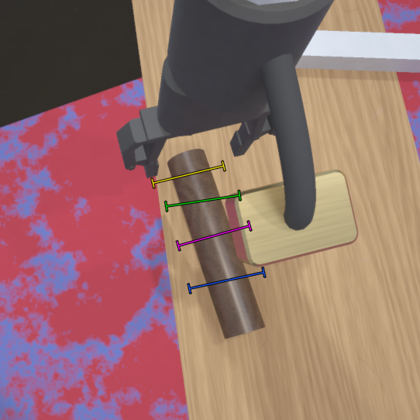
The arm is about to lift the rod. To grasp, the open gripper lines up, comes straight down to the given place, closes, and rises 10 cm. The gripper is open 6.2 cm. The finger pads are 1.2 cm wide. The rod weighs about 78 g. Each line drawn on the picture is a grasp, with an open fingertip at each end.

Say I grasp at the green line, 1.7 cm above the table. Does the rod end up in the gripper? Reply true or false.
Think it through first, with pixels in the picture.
Open fingertips: (166, 206) and (239, 195)
Way in: clear.
The fingers overlap it by 1.7 cm from their tips.
Width at the pads: 3.3 cm
Once gripped, the pads press on it about 10° from head-on.
Weight: about 78 g
Center of mass: (214, 241), 3.6 cm horizontally from the middle of where it's gripped
The pads can hold that.
Answer: true
